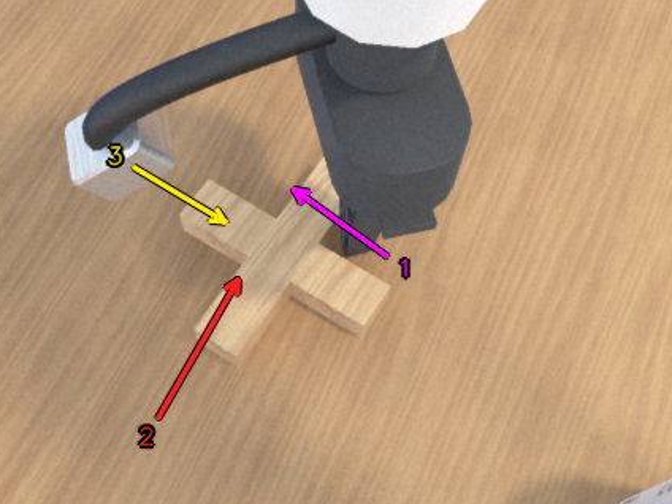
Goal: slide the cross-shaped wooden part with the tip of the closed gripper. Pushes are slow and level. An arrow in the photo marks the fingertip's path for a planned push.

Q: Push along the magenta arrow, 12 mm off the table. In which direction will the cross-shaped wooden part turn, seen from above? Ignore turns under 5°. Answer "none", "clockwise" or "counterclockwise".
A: counterclockwise
